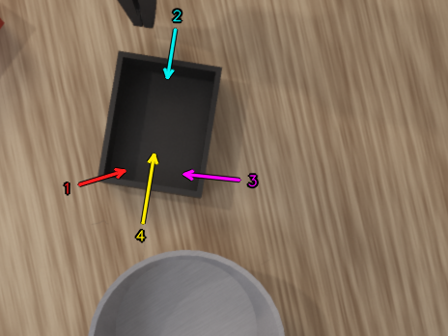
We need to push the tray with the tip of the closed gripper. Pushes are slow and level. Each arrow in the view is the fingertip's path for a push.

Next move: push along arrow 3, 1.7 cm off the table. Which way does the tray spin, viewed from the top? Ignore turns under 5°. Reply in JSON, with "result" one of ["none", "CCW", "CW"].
{"result": "CW"}
